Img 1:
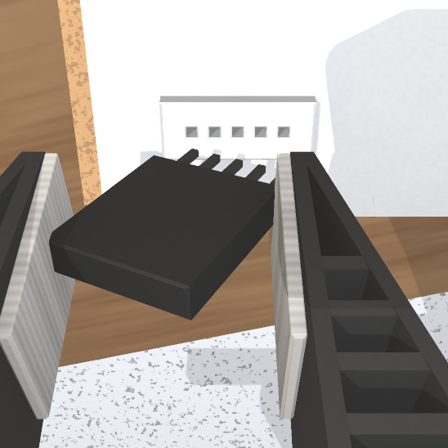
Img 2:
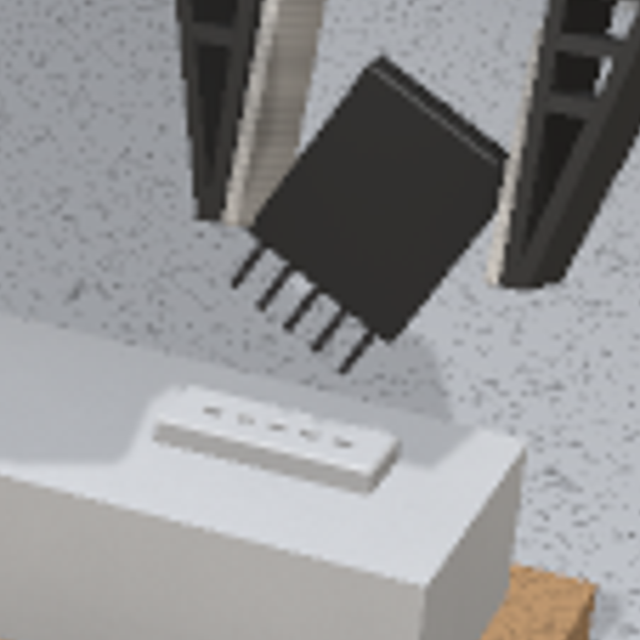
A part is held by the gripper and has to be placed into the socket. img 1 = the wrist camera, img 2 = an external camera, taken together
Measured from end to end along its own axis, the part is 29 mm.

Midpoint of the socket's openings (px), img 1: (237, 132)
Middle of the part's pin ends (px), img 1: (239, 162)
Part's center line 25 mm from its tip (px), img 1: (135, 259)
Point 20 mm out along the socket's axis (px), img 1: (239, 193)
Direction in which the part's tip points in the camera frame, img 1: [0.47, -0.51, 0.72]
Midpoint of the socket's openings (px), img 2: (278, 426)
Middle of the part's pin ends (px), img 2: (287, 328)
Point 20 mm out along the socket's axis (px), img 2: (296, 247)
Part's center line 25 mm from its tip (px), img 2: (427, 146)
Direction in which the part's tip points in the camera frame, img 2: [-0.49, 0.73, 0.47]
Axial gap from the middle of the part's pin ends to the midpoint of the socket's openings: 11.0 mm
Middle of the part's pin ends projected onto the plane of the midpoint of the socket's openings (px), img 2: (277, 426)
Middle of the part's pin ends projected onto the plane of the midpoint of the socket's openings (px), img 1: (238, 132)

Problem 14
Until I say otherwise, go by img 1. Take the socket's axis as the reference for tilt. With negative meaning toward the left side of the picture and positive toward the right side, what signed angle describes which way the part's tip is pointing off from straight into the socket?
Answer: +28°

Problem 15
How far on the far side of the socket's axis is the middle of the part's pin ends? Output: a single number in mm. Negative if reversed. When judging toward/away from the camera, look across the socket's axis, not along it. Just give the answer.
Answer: -0.1

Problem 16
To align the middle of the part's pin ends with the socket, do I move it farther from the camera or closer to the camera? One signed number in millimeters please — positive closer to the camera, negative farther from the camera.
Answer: -0.1

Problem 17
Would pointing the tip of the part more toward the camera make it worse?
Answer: Yes

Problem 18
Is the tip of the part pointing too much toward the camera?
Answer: Yes

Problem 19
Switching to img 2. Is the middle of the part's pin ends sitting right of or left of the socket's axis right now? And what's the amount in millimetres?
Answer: Left, 0.1 mm

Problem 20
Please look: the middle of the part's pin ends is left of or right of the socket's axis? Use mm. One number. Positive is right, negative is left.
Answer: -0.1
